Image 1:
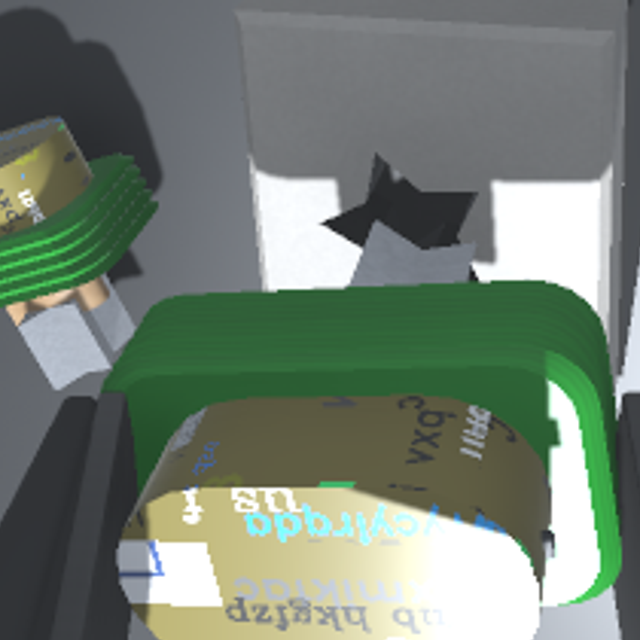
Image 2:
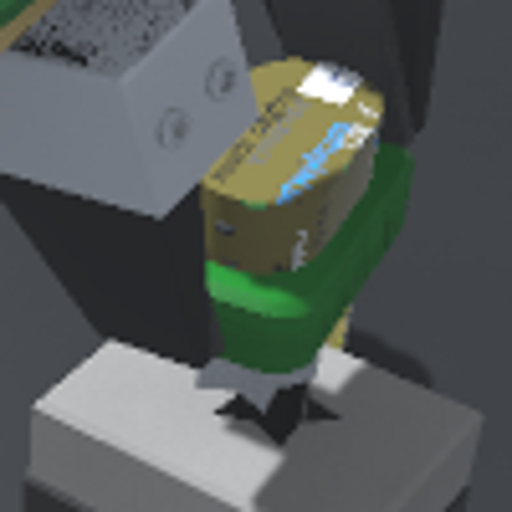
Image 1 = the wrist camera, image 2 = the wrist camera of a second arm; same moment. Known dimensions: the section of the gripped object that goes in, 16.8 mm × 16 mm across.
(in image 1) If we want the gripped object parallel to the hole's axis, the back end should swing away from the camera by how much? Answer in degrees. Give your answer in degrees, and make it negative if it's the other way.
2

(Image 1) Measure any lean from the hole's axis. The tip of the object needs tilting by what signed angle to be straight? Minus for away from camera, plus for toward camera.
+2°

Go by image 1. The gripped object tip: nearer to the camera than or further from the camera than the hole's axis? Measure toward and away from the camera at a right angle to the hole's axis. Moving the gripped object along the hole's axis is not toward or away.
further

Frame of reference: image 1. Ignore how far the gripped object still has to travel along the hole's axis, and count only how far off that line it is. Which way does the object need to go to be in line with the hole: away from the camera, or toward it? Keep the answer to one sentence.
It needs to go toward the camera.

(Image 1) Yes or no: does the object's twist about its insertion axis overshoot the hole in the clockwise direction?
No

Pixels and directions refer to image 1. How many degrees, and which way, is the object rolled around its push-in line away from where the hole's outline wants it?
8° counterclockwise.
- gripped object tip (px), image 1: [416, 287]
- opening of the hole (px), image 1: [407, 231]
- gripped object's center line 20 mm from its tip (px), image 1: [376, 413]
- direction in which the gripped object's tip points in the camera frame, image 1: [0.20, -0.39, 0.90]
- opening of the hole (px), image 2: [274, 402]
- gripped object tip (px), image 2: [251, 371]
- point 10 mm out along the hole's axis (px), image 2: [283, 346]
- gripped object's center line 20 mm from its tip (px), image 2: [267, 258]
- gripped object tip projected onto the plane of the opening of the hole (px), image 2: [247, 400]
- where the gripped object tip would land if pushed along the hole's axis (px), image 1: [427, 259]
